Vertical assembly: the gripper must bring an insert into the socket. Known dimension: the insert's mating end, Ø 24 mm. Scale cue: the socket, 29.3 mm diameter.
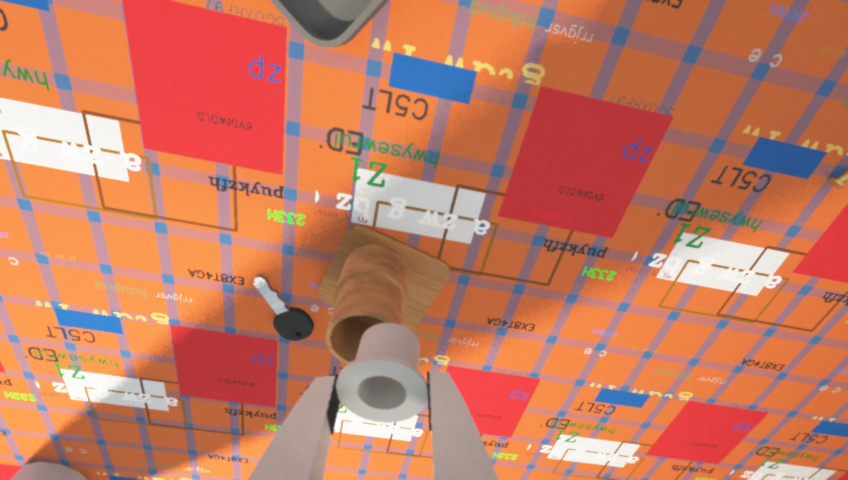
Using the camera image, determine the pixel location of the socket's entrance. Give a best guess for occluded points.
(363, 341)

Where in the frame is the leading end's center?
(390, 345)

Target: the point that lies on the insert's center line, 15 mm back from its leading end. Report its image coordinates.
(385, 375)

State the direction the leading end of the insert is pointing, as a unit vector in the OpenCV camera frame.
[0.05, -0.48, 0.87]

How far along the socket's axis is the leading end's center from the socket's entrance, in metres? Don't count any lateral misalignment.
0.013 m

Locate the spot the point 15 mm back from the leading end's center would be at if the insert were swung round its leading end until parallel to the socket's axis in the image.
(387, 375)

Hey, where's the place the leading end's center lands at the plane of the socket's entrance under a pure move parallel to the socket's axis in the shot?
(392, 324)

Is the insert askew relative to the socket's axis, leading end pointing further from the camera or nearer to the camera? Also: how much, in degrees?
nearer, 1°

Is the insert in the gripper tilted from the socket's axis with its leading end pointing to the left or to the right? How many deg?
right, 3°

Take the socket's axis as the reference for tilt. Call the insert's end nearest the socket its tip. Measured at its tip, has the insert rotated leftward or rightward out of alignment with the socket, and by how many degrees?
Rightward, 3°

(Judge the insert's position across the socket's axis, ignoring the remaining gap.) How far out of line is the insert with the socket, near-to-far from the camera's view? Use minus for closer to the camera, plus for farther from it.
-12 mm

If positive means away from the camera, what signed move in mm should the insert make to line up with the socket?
+12 mm
